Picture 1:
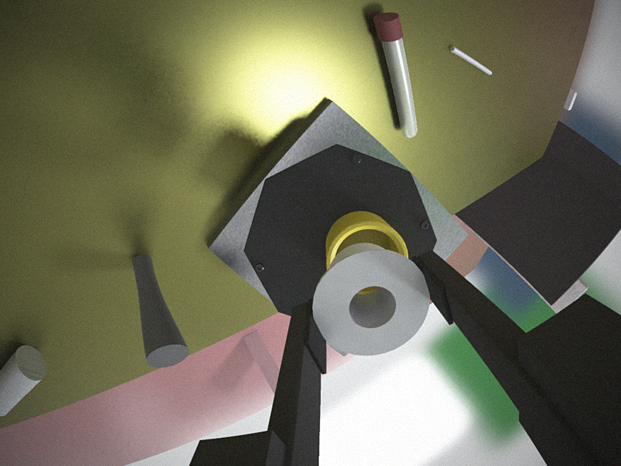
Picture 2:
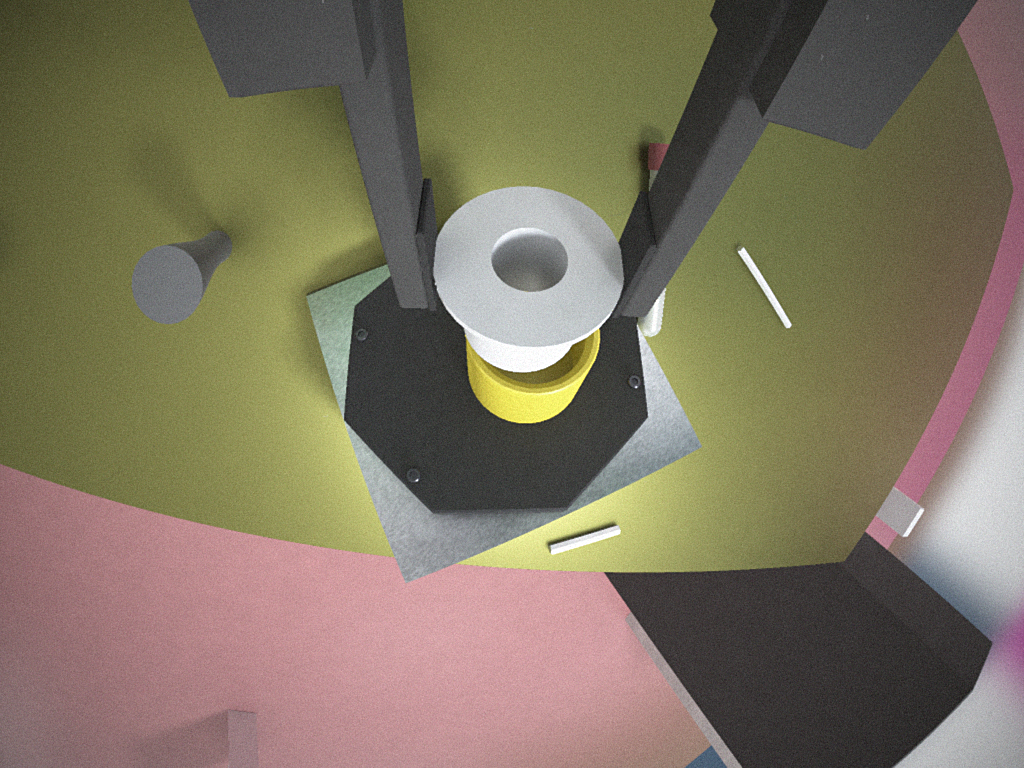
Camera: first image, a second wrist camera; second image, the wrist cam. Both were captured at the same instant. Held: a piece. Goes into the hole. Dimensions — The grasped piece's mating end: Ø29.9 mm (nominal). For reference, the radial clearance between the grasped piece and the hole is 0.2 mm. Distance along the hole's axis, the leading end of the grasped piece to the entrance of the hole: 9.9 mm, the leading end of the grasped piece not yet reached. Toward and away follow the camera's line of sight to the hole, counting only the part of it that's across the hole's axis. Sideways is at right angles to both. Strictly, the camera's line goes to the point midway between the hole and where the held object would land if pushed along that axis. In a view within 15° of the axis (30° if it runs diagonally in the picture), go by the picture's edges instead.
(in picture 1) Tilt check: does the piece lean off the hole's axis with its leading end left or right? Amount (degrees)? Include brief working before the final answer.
Leading end at [362, 276]
20 mm back along its center line: [369, 297]
If it were straight, that would be at [369, 297]
The difference has a component of 0.4 px left
At about 2.78 px/mm, that's 0.4 / 2.78 = 0.1 mm
Its back end leans asin(0.1 / 20) = 0° that way
Answer: 0°

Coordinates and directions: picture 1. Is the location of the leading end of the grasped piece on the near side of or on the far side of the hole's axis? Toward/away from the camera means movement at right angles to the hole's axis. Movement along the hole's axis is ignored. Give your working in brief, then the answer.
Picture 1: leading end at [362, 276], hole at [368, 262]
Picture 2: leading end at [520, 317], hole at [533, 330]
Let g be the gap along the axis, d the offset away from picture 1's camera, and s the offset to the right in picture 1
s ≈ -4.4 mm
In picture 1 it looks 4.5 mm out along the axis: 0.35 g + 0.94 d + 0.04 s = 4.5
In picture 2 it looks 2.4 mm out along the axis: 0.44 g - 0.88 d + 0.18 s = 2.4
Solving: g = 9.9 mm, d = 1.3 mm
Answer: far side

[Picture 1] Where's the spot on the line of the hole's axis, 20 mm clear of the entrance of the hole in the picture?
[375, 279]

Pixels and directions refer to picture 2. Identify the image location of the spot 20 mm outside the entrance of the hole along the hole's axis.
[541, 294]

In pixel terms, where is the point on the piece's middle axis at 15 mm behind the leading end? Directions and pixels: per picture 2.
[525, 289]

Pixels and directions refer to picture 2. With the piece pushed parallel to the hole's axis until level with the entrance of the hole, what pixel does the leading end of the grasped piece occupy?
[517, 333]

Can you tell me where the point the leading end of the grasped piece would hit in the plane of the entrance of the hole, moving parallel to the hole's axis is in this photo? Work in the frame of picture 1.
[360, 269]
